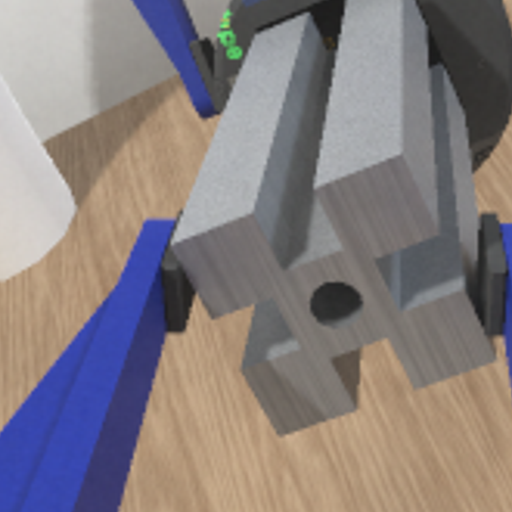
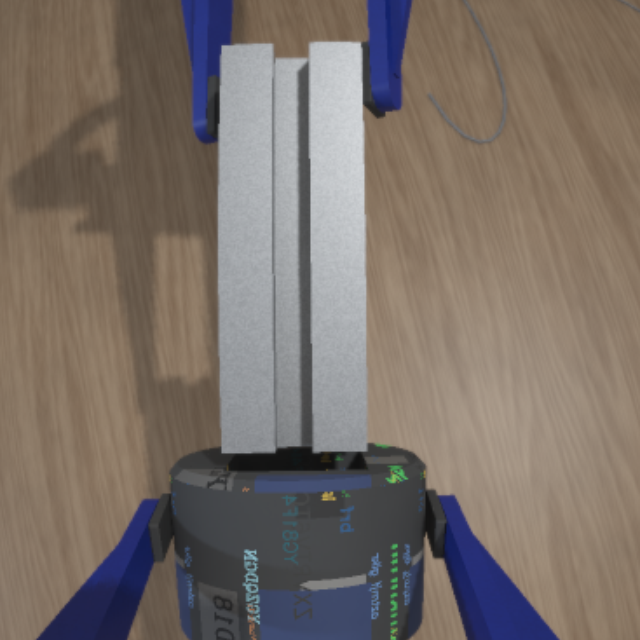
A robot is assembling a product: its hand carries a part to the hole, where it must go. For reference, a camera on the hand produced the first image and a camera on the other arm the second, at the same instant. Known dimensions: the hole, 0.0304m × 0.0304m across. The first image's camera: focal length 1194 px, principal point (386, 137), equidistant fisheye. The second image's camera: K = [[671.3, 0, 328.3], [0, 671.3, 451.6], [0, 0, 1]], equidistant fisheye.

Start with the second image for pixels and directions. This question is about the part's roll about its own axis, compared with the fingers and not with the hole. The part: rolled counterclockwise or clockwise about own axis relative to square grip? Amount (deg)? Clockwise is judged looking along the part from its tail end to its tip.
24 degrees counterclockwise

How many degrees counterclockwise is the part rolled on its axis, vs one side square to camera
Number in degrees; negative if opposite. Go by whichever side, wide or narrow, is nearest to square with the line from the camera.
-2

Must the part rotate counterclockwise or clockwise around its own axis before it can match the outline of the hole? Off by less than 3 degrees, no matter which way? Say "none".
none

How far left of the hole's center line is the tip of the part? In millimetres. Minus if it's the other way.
0

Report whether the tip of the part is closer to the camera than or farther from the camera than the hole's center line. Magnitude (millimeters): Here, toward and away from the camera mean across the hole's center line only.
0 mm
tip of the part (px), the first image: (360, 74)
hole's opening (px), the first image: (360, 68)
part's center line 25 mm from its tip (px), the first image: (355, 120)
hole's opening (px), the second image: (297, 458)
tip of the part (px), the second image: (296, 442)
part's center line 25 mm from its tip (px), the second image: (294, 332)
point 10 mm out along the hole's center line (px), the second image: (296, 415)
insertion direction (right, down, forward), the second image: [0.01, 0.99, 0.16]
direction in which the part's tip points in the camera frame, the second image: [0.01, 0.99, 0.15]
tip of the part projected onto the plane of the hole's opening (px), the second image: (296, 458)
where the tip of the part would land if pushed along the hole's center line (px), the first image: (361, 68)
